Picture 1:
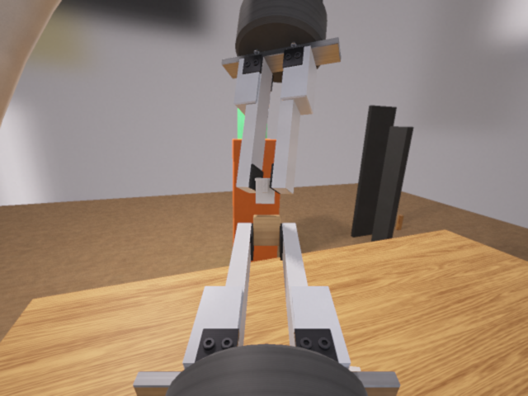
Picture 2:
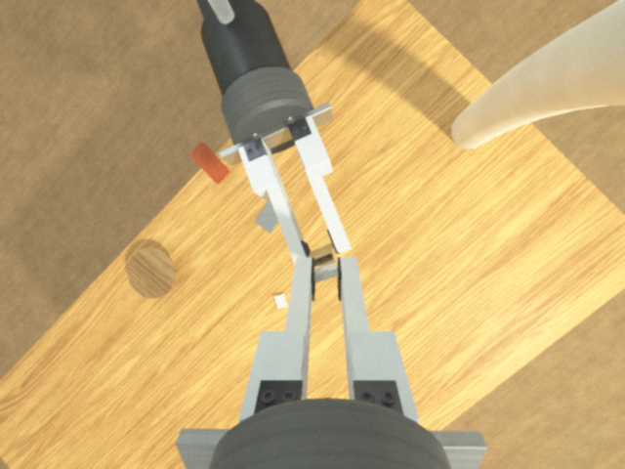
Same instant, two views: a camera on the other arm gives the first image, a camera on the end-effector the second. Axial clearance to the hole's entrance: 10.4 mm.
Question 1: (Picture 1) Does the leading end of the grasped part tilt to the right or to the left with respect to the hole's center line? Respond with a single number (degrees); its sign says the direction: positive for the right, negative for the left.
0
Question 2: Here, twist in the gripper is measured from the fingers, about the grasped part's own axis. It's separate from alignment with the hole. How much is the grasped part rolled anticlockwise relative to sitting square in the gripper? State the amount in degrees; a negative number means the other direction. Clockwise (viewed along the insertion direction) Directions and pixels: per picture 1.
+17
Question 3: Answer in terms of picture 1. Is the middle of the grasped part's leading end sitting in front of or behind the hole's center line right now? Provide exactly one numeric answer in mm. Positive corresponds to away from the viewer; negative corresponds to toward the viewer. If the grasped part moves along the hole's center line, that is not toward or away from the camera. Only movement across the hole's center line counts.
+4.5
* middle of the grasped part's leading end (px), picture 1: (265, 203)
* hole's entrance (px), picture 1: (266, 216)
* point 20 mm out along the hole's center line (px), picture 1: (266, 192)
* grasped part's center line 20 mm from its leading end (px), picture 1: (265, 179)
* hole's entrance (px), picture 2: (323, 260)
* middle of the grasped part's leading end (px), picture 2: (326, 268)
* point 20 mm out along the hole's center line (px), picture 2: (322, 267)
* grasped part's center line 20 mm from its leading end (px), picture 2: (326, 275)
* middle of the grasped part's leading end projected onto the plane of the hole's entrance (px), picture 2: (326, 264)
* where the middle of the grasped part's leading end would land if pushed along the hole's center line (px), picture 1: (265, 215)
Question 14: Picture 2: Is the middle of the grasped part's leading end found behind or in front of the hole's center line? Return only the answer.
behind
